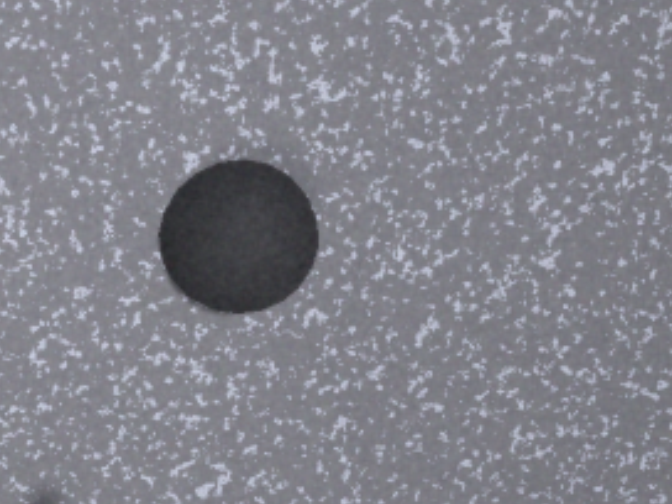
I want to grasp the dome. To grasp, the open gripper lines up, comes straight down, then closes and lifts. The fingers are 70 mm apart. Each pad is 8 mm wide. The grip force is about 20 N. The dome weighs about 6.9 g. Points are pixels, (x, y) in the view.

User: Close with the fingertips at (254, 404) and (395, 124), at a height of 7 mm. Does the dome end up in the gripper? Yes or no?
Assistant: No
